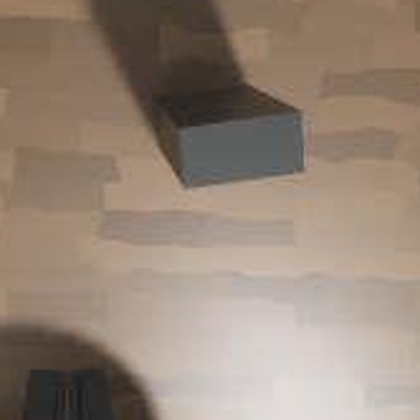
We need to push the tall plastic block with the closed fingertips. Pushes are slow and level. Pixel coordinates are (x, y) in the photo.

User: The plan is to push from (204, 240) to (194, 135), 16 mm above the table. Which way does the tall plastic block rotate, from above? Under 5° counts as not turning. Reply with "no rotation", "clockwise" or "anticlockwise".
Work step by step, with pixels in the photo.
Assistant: In the photo, it goes mostly up.
The center of mass is at (219, 130). Projected to the push's height, it's at (208, 120).
The push's line passes left of the center of mass.
Pushing up, left of the center of mass, turns it clockwise.
Answer: clockwise
